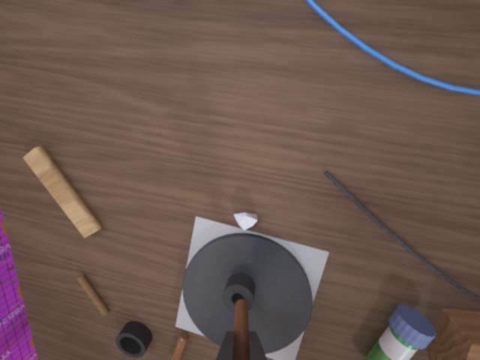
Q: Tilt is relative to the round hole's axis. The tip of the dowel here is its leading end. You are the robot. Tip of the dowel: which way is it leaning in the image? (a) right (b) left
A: b

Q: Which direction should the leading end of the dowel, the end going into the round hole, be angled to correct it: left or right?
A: right

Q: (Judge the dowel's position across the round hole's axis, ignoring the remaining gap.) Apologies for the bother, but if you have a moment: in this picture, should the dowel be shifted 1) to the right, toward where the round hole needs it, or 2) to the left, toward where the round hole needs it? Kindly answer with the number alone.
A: 2

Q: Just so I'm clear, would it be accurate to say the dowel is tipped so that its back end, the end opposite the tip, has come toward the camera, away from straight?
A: No
